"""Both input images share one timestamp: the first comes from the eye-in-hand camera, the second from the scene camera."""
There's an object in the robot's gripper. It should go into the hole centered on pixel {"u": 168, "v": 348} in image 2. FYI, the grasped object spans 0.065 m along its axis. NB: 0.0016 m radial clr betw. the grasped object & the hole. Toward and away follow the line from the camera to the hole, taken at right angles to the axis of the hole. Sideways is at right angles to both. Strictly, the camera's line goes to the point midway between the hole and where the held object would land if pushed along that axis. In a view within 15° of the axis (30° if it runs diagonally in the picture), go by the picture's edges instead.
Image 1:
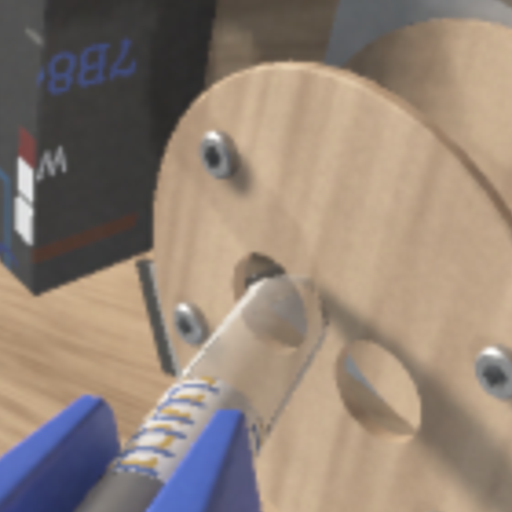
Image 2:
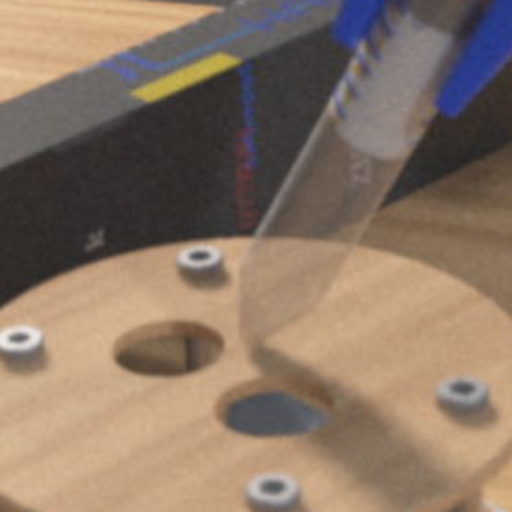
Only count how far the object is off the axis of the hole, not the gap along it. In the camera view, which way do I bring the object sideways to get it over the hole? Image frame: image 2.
To the left
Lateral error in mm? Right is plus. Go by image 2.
9.4 mm
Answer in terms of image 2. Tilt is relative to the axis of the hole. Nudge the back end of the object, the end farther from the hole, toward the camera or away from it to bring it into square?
Away from it
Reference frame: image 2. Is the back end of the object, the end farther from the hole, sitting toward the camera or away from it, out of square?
Toward the camera
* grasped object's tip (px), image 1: (307, 286)
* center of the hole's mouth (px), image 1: (268, 303)
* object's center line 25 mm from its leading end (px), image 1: (237, 387)
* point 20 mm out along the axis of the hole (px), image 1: (143, 364)
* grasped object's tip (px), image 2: (249, 336)
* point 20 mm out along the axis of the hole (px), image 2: (157, 191)
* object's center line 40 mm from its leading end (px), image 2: (403, 70)
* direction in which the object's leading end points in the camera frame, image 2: [-0.33, 0.61, 0.72]
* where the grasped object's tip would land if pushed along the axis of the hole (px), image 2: (249, 342)
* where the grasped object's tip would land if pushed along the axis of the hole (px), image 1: (311, 284)
